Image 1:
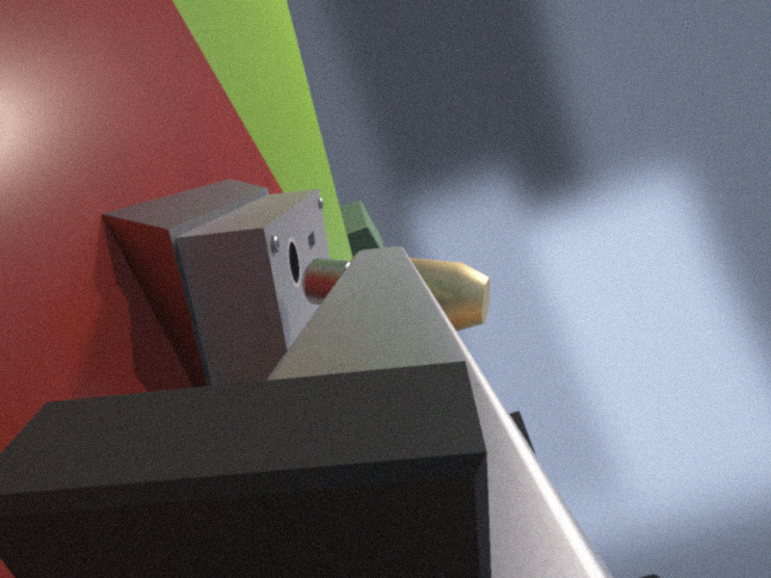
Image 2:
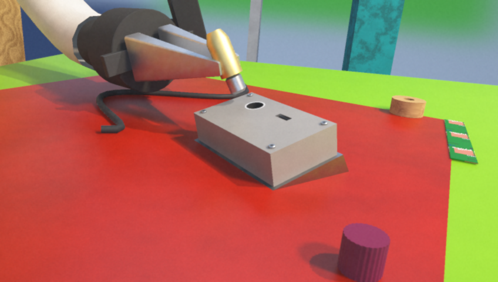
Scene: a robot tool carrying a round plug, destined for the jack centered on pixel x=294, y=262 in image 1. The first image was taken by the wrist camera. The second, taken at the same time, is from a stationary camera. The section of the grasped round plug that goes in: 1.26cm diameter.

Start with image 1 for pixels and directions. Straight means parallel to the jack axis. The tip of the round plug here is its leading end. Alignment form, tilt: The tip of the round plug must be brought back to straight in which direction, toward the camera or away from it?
The tip must be brought back 17° toward the camera.
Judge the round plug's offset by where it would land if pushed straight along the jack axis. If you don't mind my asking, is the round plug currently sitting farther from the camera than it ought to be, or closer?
closer
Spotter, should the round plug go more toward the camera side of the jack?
No
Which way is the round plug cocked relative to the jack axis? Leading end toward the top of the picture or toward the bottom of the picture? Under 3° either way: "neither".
up
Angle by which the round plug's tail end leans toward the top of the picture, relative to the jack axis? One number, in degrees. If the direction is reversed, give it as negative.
-11
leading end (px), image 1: (309, 280)
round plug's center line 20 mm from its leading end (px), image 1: (378, 288)
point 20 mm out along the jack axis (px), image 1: (359, 255)
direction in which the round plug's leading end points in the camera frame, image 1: [-0.94, -0.11, 0.33]
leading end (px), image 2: (239, 92)
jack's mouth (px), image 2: (254, 105)
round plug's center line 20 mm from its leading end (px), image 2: (228, 67)
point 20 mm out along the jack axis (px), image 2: (251, 79)
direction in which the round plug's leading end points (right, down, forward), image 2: [0.39, 0.89, 0.23]
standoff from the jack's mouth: 7.2 mm
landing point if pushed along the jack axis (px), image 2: (240, 101)
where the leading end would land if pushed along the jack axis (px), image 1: (283, 283)
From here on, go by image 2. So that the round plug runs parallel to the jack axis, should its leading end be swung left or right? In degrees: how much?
16° left
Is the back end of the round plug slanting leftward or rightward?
It slants leftward.
